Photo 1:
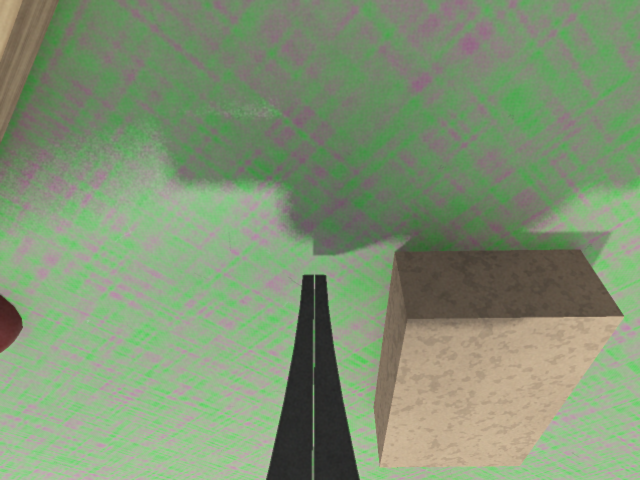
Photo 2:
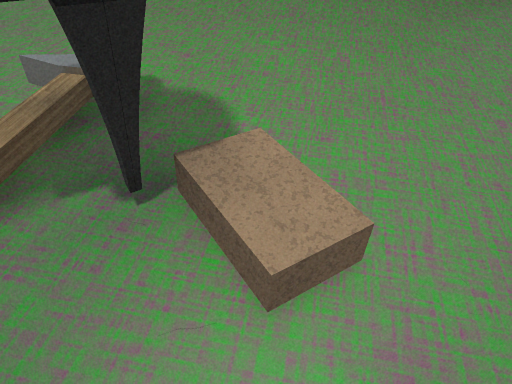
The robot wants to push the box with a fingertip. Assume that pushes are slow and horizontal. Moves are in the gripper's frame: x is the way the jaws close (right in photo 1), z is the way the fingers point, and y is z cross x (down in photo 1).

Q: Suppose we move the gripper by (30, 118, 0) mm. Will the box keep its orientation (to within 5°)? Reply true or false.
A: true
